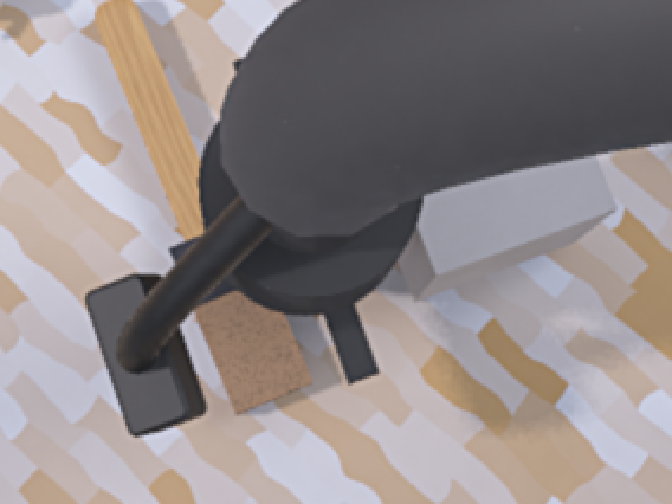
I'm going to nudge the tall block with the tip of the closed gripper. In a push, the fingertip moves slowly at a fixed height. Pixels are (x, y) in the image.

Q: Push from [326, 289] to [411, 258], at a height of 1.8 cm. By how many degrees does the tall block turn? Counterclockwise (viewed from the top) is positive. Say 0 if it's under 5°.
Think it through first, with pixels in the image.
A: In the image, it goes mostly right.
The center of mass is at [494, 220]. Projected to the push's height, it's at [484, 230].
The push's line passes through the center of mass.
Pushing right, through the center of mass, slides it with almost no turn.
Answer: 0
